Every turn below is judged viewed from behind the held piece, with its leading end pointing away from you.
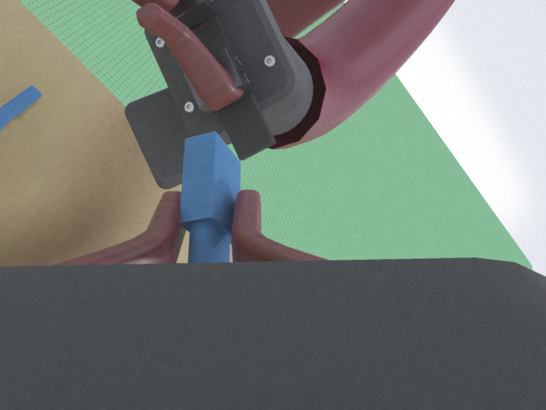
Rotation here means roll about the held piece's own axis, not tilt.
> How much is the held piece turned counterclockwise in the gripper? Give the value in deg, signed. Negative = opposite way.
20
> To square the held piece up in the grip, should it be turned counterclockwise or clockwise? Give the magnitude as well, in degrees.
20° clockwise
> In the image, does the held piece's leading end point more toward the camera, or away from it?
away
